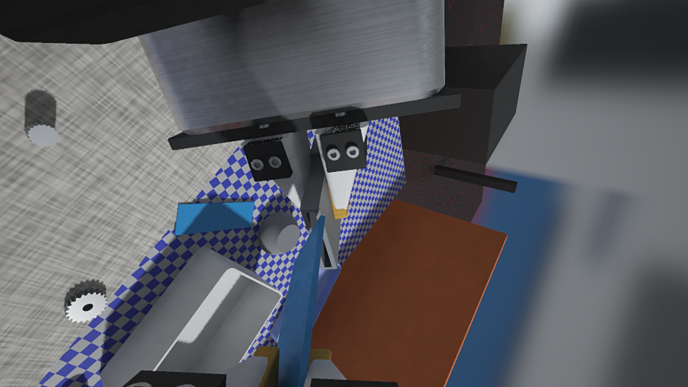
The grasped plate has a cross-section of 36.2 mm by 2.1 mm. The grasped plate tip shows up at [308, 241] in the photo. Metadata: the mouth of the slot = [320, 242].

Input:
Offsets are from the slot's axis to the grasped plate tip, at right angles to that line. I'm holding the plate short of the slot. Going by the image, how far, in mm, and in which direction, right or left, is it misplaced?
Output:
5.4 mm, left
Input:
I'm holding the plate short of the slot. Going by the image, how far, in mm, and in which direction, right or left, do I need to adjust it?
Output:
5.4 mm, right
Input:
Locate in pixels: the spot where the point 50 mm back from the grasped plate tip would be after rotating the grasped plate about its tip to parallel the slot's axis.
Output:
[283, 367]
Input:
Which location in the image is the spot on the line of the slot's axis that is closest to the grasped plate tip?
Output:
[319, 247]
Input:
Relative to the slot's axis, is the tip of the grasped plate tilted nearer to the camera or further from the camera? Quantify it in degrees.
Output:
nearer, 1.3 deg
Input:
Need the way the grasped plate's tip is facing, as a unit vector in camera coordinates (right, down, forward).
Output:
[0.03, -0.65, 0.76]
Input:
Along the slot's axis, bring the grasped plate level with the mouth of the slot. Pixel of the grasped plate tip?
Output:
[309, 235]
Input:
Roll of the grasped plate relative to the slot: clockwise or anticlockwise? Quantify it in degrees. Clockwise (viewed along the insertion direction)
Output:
clockwise, 33.6 deg
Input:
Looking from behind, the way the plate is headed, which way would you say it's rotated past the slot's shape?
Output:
Clockwise.
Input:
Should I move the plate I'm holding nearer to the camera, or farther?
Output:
I should move it farther.
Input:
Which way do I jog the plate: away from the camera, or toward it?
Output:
away
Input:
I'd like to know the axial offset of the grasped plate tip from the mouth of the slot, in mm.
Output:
3.1 mm
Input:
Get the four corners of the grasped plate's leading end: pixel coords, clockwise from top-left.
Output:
[320, 214], [325, 216], [297, 263], [293, 262]
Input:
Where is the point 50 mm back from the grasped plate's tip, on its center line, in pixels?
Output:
[287, 369]
